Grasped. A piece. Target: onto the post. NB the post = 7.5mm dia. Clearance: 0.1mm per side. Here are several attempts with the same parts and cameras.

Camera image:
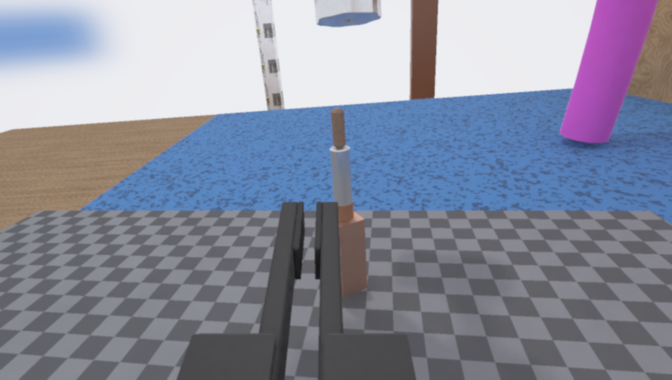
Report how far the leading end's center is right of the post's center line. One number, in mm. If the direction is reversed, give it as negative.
8.7

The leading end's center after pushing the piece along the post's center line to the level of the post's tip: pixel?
[352, 108]

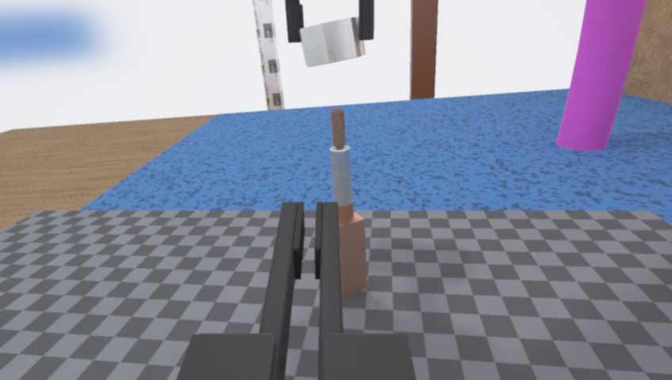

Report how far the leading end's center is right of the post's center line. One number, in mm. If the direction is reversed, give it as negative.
0.8

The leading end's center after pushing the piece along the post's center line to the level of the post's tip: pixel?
[338, 107]

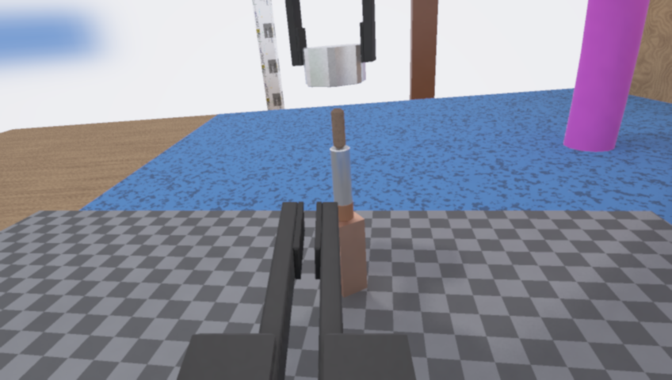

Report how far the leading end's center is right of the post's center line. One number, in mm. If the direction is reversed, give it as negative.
0.0

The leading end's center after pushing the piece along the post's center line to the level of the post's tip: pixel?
[337, 108]

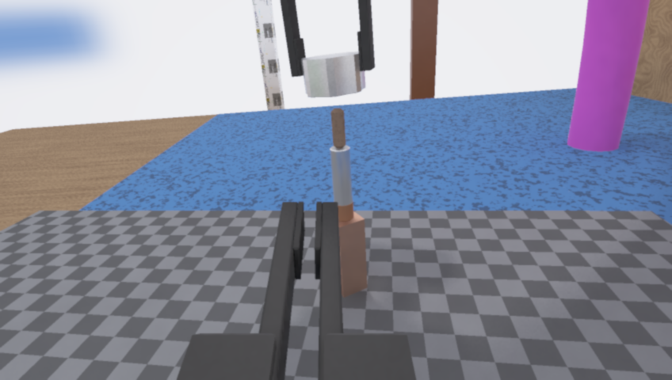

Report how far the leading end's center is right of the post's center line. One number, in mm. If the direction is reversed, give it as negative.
-0.4

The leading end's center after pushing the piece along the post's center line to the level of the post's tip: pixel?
[336, 109]

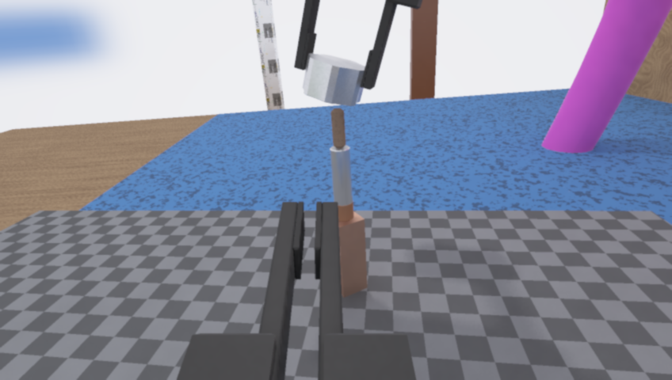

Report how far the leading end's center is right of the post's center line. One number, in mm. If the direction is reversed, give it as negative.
-3.1

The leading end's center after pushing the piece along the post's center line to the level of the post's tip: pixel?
[331, 108]

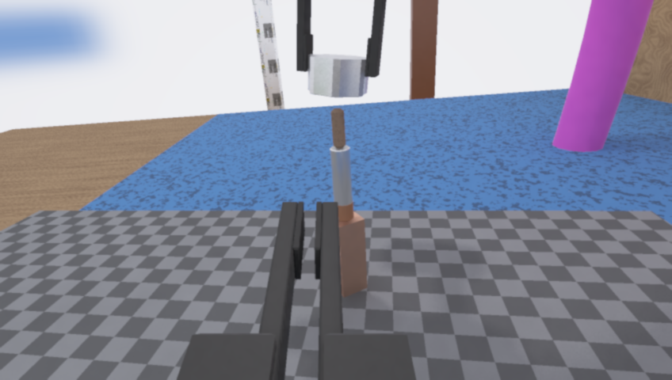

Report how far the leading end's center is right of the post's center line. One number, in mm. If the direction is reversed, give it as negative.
0.5

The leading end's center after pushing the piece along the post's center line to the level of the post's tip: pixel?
[338, 108]

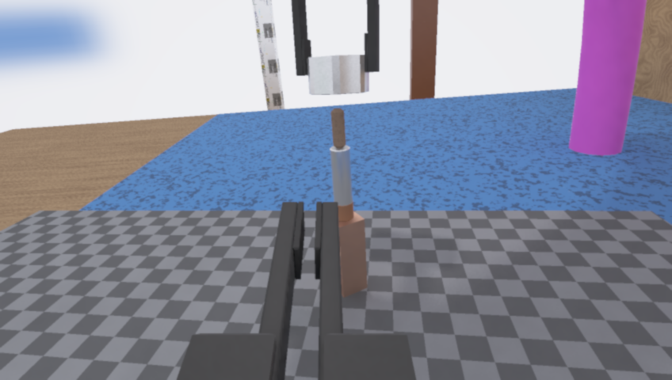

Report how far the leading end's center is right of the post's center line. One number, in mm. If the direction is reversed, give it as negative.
1.5

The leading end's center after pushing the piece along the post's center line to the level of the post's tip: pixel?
[339, 108]

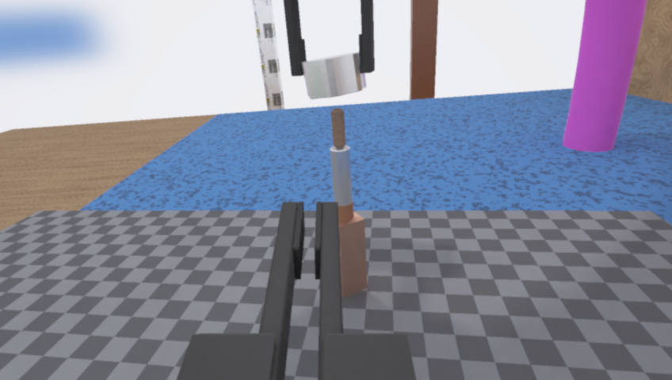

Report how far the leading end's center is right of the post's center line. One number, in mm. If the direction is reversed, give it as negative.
0.4

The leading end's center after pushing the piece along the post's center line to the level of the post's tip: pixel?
[337, 108]
